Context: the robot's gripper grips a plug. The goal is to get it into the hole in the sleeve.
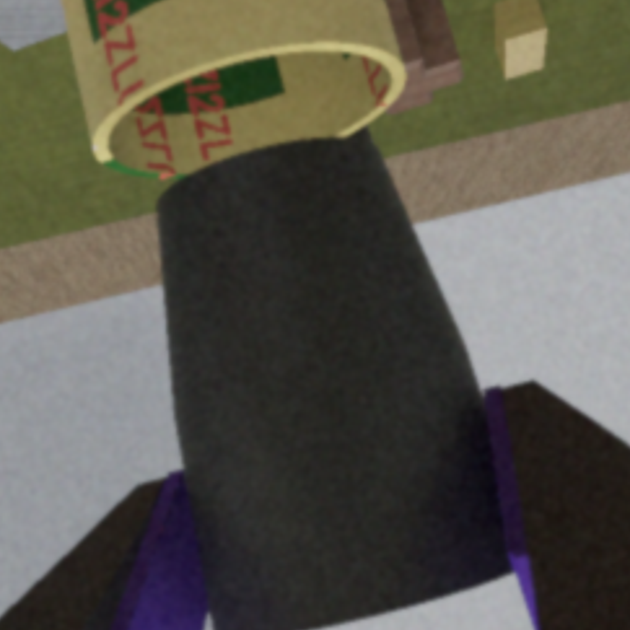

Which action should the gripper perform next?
It's lined up and straight, so guide it straight in.
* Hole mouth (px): x=251, y=118
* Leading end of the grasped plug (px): x=268, y=182
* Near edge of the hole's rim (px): x=236, y=62
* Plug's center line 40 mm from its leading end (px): x=362, y=549
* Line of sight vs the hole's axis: 70 degrees
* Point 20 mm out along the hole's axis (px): x=294, y=290
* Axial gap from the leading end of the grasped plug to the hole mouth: 7.7 mm
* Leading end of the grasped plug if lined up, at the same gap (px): x=267, y=183
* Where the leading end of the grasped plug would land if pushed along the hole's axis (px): x=252, y=117
